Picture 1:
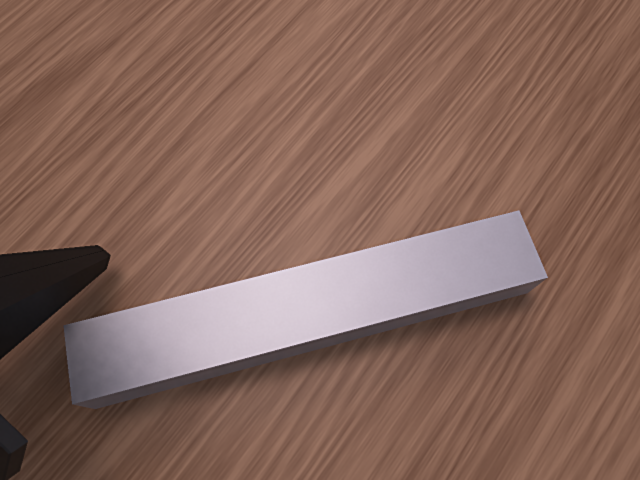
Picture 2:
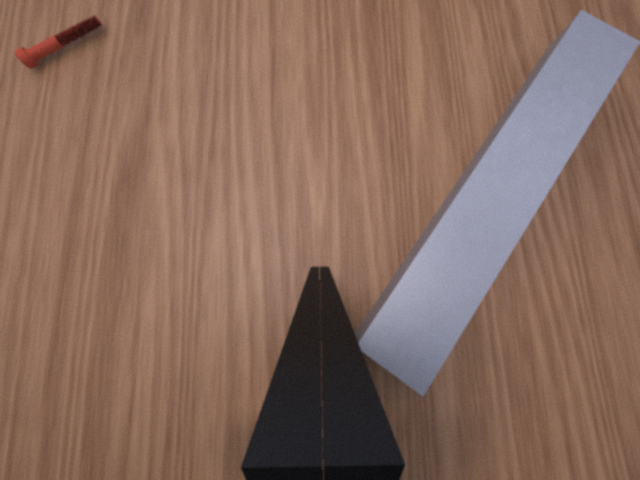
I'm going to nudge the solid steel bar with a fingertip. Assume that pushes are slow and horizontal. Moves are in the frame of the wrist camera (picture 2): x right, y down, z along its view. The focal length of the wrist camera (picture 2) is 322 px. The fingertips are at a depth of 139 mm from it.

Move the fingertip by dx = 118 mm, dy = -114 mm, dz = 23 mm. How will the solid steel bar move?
It slides along with almost no turn.
